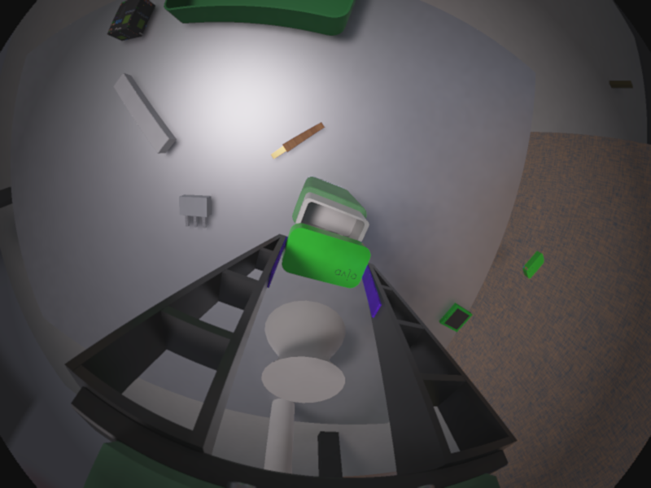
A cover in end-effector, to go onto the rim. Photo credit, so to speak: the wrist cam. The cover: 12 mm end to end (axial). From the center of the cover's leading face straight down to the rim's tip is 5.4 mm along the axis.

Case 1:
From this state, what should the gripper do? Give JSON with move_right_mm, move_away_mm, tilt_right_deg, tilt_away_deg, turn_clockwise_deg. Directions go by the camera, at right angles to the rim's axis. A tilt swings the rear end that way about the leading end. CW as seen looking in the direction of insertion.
{"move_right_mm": 7.1, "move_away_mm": -14.1, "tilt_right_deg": -6, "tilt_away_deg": 2, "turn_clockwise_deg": 2}
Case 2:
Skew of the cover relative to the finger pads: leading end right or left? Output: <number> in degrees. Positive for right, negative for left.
-6
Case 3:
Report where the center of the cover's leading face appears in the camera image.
[324, 252]
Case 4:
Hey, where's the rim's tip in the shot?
[332, 225]
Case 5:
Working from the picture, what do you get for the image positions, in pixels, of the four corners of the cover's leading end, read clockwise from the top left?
[292, 220], [367, 243], [351, 281], [280, 262]
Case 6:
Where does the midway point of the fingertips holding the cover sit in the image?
[325, 255]
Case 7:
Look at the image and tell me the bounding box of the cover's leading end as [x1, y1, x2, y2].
[280, 220, 367, 281]
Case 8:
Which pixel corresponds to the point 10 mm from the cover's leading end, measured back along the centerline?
[326, 258]
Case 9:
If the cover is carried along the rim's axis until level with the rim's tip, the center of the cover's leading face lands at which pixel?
[323, 249]
